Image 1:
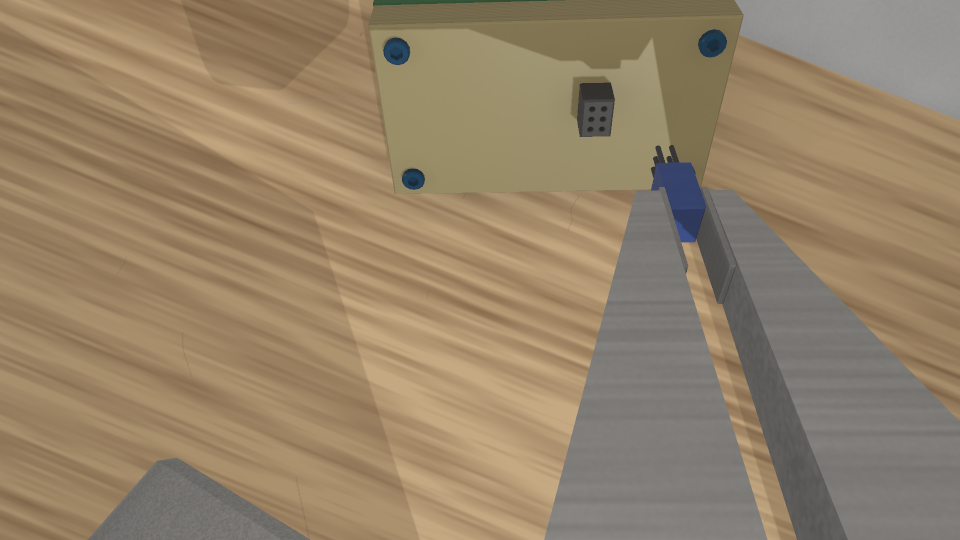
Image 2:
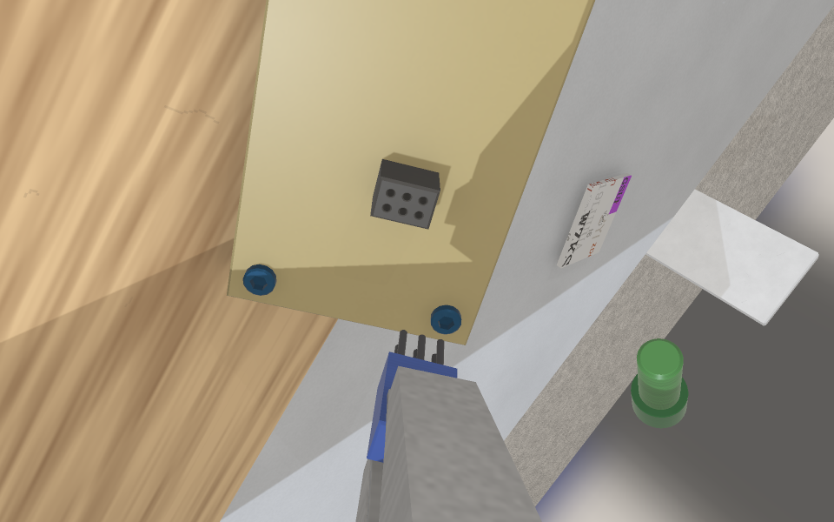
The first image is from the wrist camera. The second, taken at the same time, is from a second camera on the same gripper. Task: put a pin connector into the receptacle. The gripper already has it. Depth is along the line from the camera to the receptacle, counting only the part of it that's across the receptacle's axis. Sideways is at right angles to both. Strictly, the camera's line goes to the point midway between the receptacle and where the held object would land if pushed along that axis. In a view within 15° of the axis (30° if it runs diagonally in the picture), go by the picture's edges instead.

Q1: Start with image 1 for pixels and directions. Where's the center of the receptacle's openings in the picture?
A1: [597, 119]

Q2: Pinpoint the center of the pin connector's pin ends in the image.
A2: [662, 158]

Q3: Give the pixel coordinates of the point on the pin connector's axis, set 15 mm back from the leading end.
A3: [678, 212]

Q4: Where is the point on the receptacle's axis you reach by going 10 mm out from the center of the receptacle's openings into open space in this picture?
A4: [602, 145]

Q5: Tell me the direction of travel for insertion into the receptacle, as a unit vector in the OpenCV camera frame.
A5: [0.01, -0.70, 0.71]

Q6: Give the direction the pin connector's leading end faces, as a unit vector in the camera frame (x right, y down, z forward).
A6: [-0.01, -0.74, 0.68]

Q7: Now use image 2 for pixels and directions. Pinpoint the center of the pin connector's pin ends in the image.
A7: [419, 344]

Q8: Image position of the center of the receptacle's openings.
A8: [404, 204]

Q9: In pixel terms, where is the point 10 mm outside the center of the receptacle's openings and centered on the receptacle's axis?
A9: [404, 235]

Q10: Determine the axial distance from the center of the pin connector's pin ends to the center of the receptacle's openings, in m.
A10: 0.021 m

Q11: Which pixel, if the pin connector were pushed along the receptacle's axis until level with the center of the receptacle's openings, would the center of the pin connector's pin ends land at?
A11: [418, 263]

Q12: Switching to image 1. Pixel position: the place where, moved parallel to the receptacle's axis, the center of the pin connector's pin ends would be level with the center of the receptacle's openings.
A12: [644, 99]

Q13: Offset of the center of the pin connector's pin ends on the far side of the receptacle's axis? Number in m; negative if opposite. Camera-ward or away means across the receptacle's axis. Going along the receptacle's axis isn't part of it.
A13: -0.001

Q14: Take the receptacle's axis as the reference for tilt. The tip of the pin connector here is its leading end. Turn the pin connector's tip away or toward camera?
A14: away

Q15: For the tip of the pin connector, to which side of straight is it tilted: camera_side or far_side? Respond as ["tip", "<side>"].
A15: ["tip", "camera_side"]

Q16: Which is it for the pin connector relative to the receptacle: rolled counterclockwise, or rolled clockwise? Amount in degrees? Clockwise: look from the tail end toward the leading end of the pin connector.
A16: clockwise, 1°

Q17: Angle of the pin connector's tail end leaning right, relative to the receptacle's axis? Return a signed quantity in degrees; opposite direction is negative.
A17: 0

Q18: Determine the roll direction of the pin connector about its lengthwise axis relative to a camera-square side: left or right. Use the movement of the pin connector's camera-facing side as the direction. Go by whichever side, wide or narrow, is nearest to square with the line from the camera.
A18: right

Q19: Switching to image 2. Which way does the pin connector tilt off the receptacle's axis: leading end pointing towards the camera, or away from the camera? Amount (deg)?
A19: 0°

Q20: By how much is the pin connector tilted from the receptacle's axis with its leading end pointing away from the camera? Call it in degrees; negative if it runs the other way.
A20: 0
